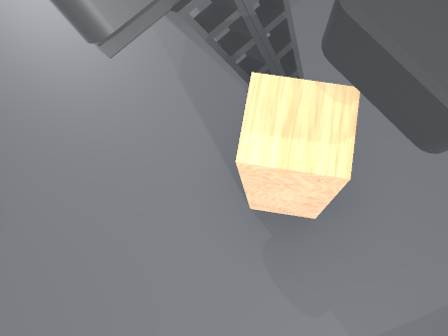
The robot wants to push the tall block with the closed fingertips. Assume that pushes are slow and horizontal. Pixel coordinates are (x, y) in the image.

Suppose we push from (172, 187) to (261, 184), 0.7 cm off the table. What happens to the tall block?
It slides along with almost no turn.
